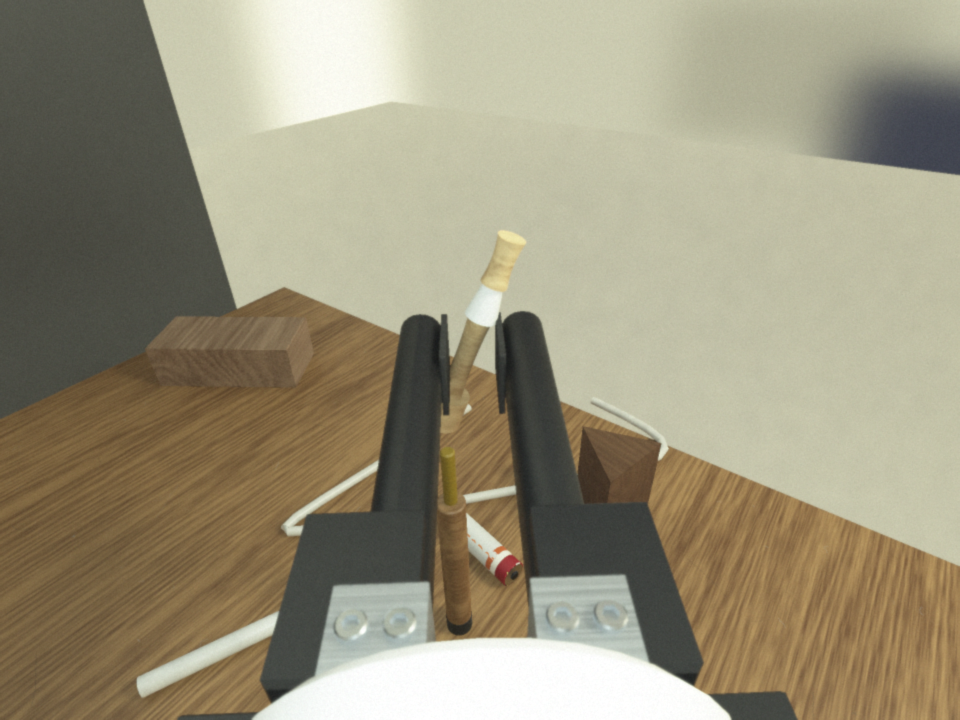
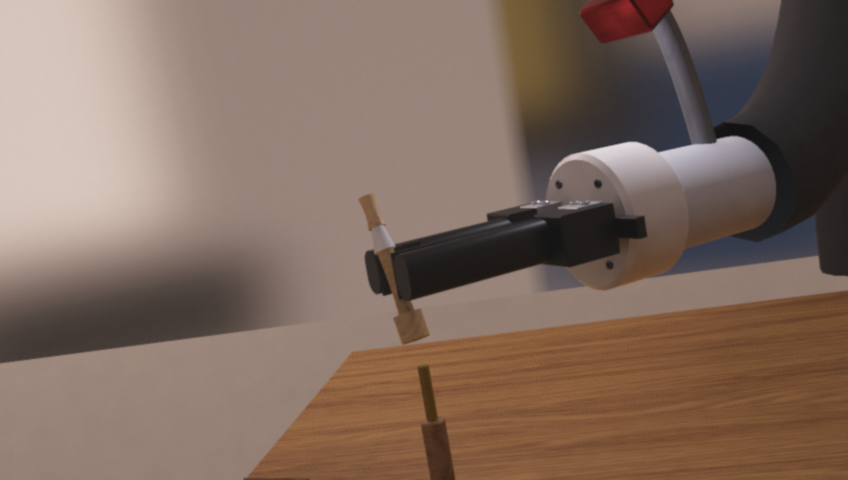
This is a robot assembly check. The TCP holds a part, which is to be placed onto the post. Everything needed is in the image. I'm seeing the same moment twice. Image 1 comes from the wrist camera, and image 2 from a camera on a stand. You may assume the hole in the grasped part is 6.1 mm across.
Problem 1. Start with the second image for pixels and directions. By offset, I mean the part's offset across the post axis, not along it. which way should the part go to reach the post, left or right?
right
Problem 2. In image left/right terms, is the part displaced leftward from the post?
Yes
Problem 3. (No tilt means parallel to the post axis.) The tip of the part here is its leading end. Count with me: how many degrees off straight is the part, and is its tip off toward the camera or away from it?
18 degrees, toward the camera.
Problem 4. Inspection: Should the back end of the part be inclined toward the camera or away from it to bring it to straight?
The back end should be inclined 18° toward the camera.
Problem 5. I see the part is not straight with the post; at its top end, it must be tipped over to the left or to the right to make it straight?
It must be tipped to the right.
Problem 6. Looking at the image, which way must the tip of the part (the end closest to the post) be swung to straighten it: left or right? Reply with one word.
left
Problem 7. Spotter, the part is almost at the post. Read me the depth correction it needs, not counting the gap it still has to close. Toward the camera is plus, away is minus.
-2.7 mm
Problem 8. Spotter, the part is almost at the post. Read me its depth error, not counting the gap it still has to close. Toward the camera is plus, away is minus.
+2.7 mm
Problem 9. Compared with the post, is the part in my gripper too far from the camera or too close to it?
It's too close to the camera.
